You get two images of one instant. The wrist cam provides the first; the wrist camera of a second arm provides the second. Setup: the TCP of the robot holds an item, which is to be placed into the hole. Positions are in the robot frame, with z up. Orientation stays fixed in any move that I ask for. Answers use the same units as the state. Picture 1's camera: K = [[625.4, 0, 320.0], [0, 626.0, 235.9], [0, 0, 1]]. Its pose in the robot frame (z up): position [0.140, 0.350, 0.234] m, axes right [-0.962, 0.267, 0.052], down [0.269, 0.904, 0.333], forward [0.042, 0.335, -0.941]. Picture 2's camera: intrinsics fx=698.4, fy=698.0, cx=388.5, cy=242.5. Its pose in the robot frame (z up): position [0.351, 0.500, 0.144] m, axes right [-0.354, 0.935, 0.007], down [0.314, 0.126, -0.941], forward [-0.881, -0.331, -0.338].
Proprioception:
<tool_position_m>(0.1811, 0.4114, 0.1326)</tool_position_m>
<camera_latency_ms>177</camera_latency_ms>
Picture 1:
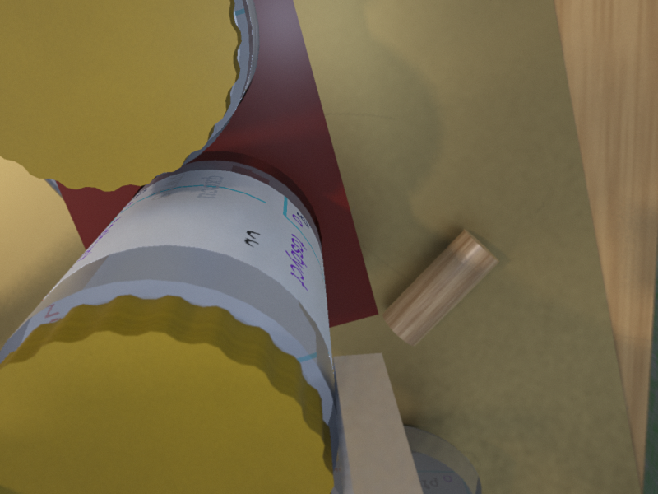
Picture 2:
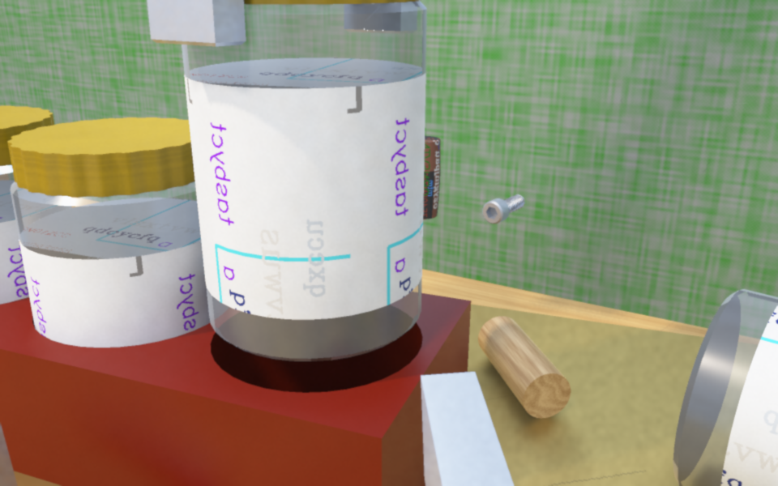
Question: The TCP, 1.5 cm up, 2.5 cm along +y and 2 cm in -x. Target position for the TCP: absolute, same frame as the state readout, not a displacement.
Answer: (0.1611, 0.4364, 0.1476)

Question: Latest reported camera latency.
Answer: 177 ms
